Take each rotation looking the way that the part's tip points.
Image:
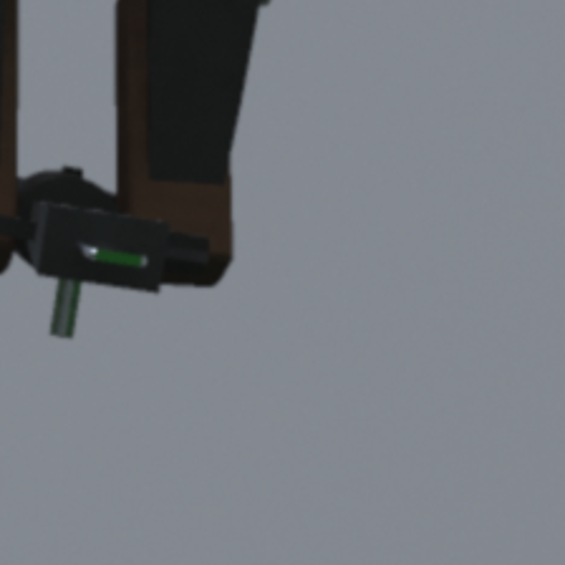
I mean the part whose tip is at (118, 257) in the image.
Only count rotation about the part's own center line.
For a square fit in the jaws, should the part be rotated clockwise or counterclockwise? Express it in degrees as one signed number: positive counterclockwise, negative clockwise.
-5
